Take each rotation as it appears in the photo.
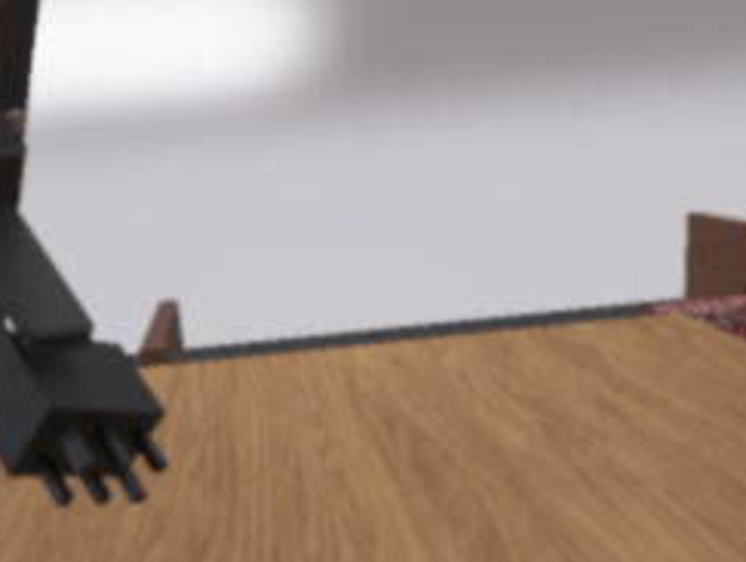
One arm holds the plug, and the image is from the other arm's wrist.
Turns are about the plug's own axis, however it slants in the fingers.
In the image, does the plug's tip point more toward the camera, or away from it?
Toward
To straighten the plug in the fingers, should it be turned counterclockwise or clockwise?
Counterclockwise
